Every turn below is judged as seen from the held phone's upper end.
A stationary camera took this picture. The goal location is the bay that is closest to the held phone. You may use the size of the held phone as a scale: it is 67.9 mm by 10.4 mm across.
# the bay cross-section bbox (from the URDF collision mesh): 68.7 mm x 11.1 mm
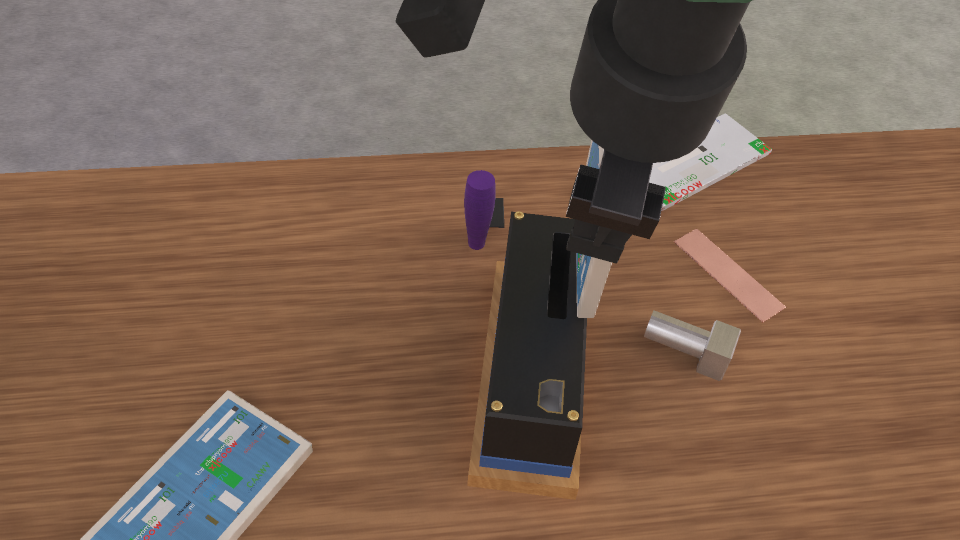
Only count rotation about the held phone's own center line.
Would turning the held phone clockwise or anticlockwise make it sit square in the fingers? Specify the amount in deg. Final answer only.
Clockwise, 13 deg
